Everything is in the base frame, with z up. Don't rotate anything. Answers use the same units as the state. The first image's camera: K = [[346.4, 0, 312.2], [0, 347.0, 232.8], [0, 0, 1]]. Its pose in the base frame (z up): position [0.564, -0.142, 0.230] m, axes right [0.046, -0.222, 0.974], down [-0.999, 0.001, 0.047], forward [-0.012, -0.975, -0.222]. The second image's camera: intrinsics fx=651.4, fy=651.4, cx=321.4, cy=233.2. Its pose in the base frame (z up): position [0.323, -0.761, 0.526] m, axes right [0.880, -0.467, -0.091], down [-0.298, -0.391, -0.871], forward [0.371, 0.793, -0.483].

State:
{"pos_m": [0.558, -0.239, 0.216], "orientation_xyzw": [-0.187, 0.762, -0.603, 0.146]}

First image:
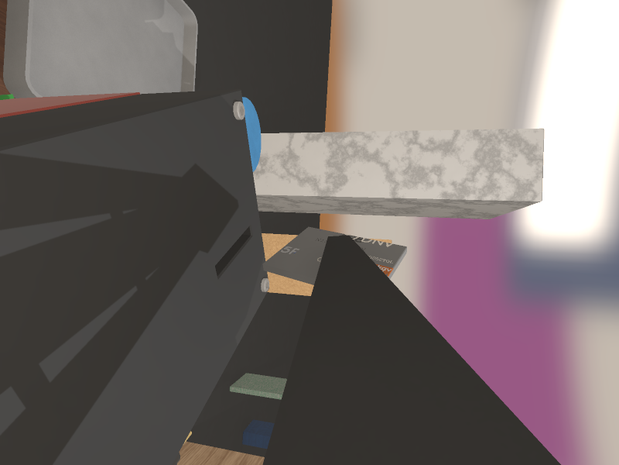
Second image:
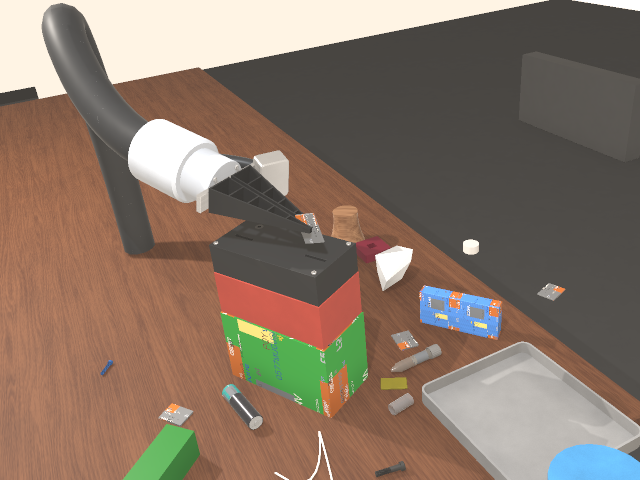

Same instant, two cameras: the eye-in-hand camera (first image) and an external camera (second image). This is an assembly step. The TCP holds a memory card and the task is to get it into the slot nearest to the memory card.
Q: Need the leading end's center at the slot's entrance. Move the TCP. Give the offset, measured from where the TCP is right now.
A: [-0.002, -0.001, -0.017]

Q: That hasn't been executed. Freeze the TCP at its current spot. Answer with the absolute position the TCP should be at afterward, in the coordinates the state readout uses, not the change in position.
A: [0.558, -0.239, 0.216]
